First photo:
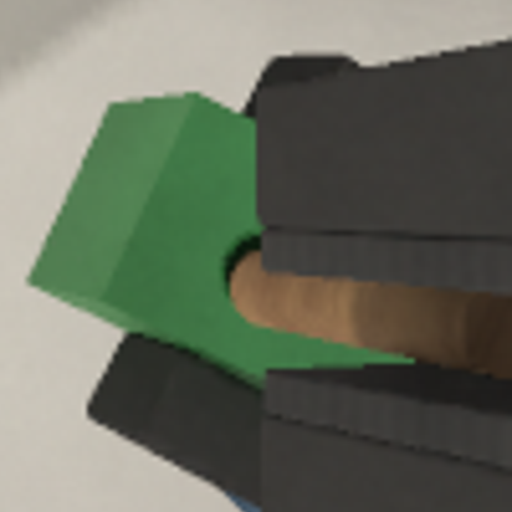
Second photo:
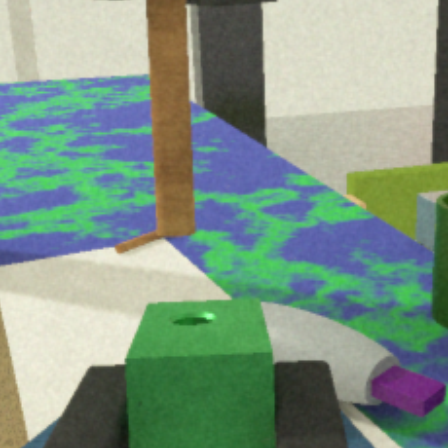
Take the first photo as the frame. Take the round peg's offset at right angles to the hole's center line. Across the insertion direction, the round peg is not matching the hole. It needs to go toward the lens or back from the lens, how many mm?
Back from the lens, 3 mm.

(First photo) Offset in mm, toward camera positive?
3 mm

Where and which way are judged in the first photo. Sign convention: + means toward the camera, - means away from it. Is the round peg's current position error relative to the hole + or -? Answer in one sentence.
The error is +.

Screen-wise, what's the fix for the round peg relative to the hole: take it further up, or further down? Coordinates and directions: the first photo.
Take it further up on the screen.

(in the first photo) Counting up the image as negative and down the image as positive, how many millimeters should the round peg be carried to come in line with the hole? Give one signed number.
-1 mm

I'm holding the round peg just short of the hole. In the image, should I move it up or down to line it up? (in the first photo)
up
